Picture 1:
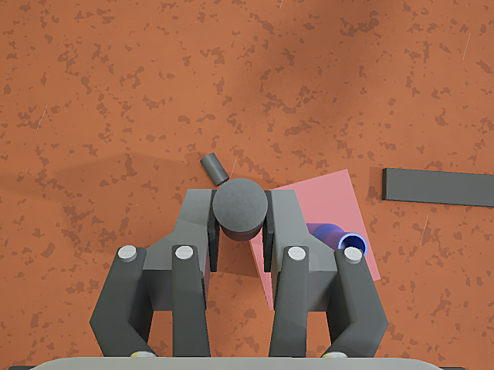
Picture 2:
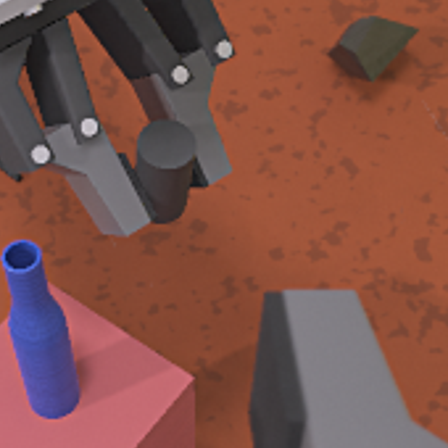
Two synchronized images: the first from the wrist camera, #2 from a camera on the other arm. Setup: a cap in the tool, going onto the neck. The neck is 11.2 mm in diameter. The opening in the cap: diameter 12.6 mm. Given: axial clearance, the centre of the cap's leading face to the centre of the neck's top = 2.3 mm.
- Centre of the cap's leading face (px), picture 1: (241, 219)
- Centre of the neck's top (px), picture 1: (352, 247)
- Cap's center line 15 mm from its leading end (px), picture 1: (240, 212)
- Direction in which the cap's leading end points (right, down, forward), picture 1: [0.00, 0.25, 0.97]
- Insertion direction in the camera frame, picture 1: [-0.02, 0.11, 0.99]
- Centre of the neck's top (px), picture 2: (21, 255)
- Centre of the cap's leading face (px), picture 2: (159, 200)
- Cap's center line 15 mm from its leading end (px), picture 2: (163, 171)
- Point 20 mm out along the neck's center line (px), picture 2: (11, 212)
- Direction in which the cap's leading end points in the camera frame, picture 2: [-0.03, 0.47, 0.88]
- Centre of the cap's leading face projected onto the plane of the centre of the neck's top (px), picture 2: (159, 205)
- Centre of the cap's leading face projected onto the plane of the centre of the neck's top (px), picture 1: (241, 220)

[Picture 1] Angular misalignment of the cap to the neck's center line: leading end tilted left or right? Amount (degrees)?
Right, 0.7 deg

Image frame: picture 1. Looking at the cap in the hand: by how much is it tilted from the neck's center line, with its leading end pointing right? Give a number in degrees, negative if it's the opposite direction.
0.7

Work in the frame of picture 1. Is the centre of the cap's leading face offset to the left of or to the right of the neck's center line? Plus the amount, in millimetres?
Left, 41.0 mm

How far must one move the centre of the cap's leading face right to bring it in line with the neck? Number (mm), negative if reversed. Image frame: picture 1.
41.0

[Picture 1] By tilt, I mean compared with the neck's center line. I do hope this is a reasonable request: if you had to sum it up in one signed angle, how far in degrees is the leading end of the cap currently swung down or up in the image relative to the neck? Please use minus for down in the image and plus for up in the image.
-8.4°

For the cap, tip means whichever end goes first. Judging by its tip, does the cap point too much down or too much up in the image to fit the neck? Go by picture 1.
down

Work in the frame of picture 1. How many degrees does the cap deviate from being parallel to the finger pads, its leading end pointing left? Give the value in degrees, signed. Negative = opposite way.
-0.8

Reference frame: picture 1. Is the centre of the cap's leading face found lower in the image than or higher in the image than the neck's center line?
Higher

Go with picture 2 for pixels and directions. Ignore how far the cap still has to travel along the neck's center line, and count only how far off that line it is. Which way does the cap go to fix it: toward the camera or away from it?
Toward the camera, 10.8 mm.

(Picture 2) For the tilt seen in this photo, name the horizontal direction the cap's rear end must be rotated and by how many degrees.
Left, 4.7°

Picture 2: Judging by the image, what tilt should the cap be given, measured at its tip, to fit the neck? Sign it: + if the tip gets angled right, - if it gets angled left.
4.7°
